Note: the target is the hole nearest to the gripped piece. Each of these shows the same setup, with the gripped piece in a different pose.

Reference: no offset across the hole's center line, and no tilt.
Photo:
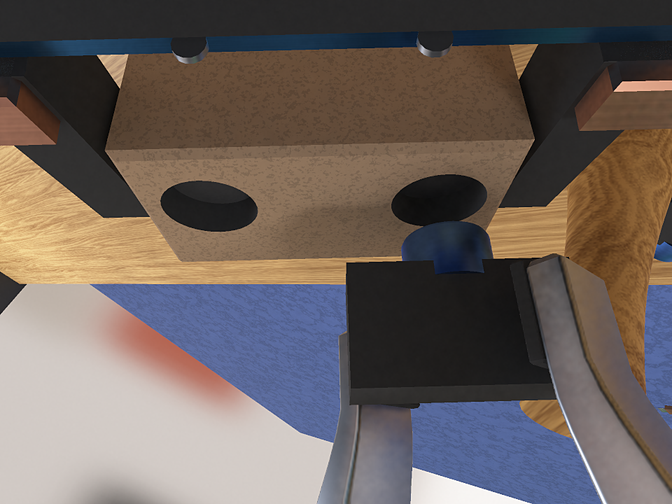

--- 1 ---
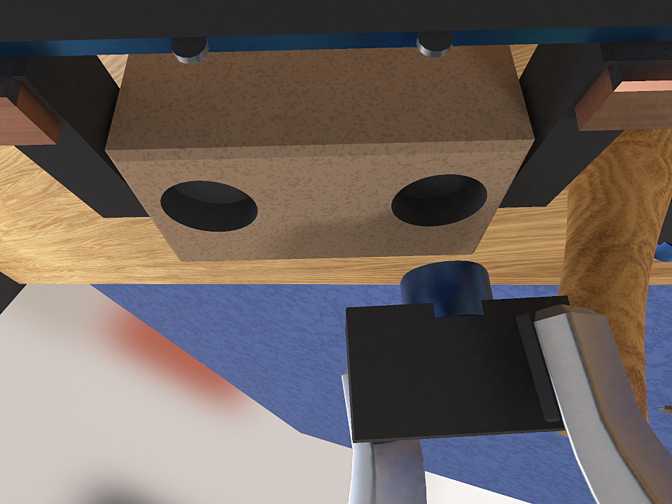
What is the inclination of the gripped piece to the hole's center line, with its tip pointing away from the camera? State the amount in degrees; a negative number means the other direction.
-4
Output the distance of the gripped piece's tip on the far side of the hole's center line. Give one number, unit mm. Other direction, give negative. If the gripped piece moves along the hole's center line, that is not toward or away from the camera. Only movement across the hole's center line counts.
+3.0
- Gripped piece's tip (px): (442, 276)
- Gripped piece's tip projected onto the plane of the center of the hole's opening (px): (433, 210)
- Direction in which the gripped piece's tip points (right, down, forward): [-0.05, -0.92, 0.40]

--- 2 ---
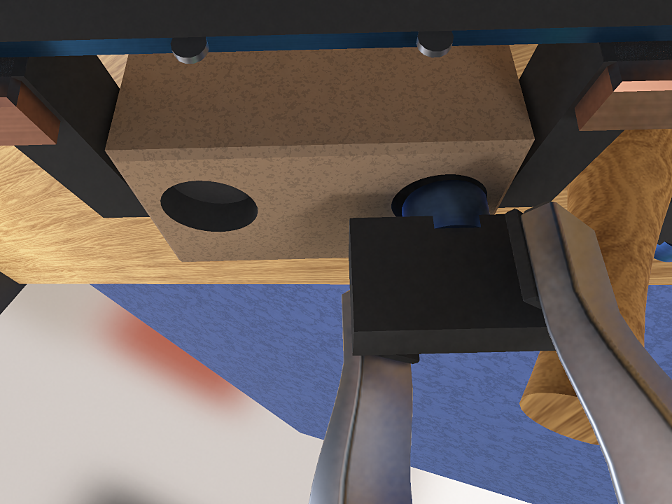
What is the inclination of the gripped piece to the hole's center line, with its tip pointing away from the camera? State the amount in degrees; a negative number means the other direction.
0
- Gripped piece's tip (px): (443, 203)
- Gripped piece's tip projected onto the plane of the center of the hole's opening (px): (443, 202)
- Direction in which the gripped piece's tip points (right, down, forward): [-0.02, -0.89, 0.46]

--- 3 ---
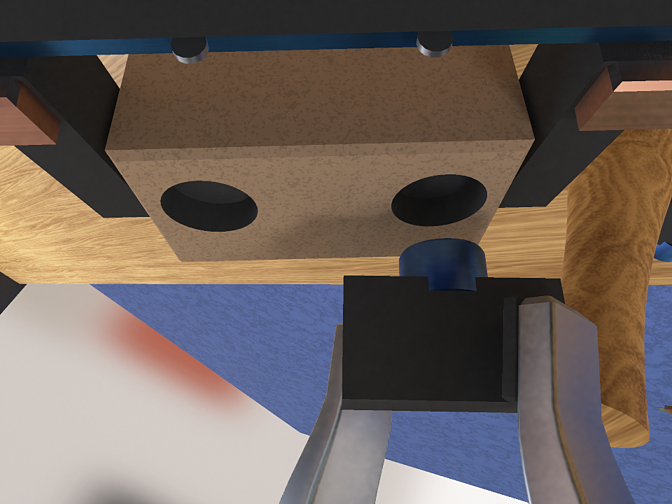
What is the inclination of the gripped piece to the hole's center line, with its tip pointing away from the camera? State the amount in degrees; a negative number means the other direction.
-2
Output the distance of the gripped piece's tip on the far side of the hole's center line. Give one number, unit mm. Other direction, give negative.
+3.7
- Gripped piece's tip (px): (440, 255)
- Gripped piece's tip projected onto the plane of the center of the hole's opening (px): (434, 211)
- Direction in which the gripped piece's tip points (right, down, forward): [0.02, -0.91, 0.42]

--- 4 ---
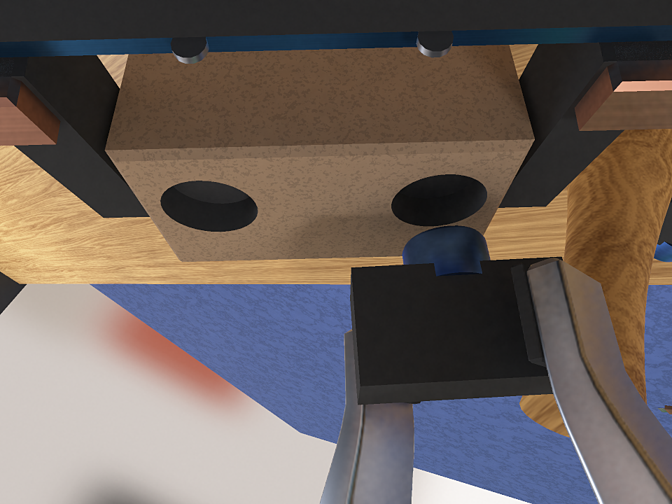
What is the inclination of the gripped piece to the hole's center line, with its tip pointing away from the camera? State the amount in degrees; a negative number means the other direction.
+1
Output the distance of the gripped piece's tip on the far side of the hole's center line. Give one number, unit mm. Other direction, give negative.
+4.9
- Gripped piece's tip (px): (443, 246)
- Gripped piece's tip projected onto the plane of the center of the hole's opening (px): (438, 213)
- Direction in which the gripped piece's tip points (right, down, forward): [-0.05, -0.87, 0.48]

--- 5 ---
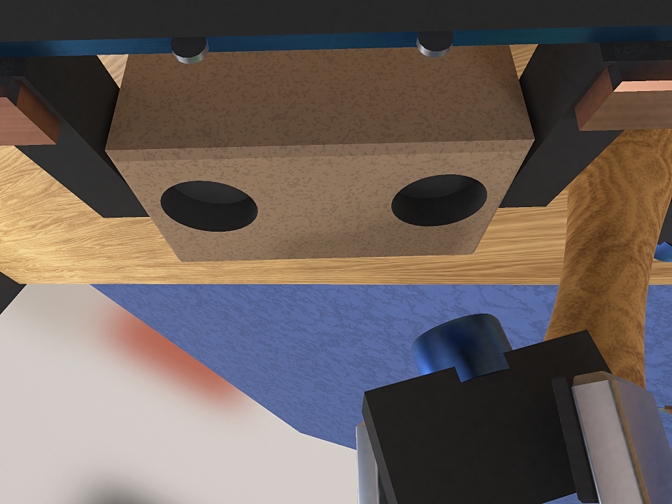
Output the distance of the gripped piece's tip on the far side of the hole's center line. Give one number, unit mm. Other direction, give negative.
+2.9
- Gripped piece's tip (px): (452, 333)
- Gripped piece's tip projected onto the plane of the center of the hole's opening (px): (435, 209)
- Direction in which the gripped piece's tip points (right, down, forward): [-0.26, -0.83, 0.49]

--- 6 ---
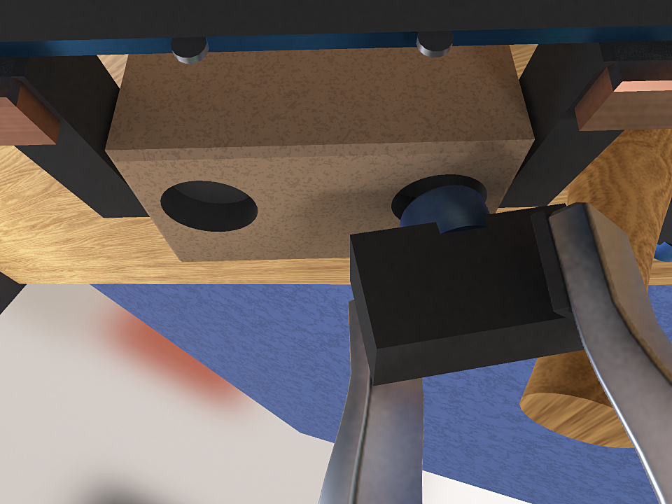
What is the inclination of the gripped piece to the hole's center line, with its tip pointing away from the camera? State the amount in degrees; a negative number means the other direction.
+7
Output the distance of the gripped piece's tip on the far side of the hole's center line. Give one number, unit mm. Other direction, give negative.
-2.3
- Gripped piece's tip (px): (440, 214)
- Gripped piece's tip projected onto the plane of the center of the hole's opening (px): (438, 197)
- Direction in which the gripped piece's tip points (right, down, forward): [-0.16, -0.79, 0.59]
